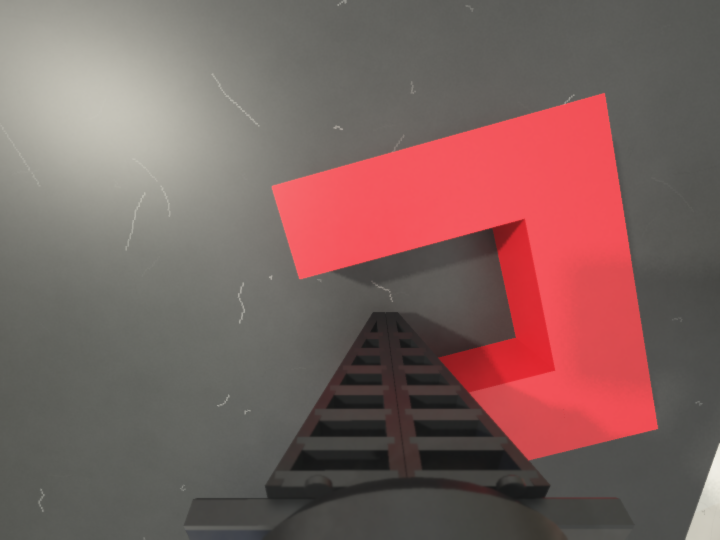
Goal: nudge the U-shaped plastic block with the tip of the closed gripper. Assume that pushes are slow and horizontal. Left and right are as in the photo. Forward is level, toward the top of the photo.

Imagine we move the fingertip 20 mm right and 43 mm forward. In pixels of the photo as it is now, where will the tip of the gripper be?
(444, 198)

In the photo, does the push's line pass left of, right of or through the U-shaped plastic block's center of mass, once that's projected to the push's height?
Left of it

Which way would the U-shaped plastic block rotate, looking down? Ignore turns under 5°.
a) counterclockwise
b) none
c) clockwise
c
